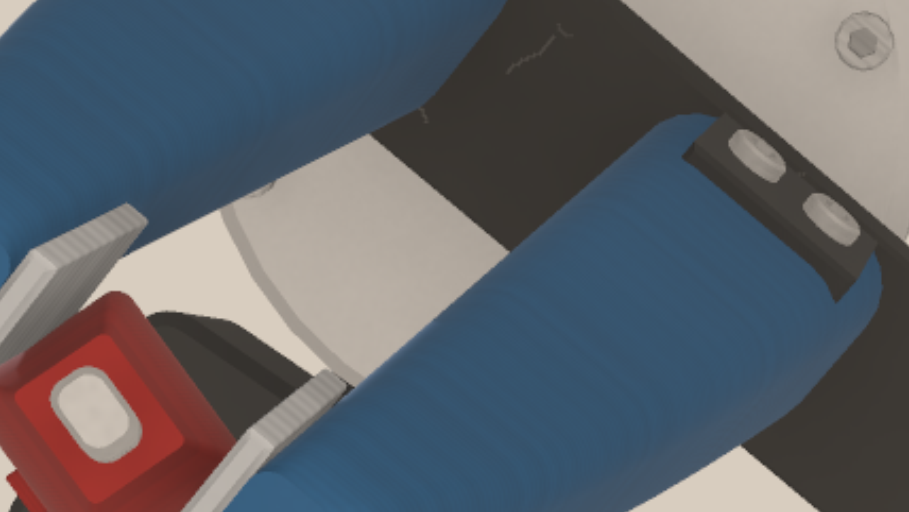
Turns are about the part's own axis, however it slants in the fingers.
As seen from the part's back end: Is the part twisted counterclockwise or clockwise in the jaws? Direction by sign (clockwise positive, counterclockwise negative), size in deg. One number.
-14.2

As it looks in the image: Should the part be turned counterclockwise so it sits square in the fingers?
yes
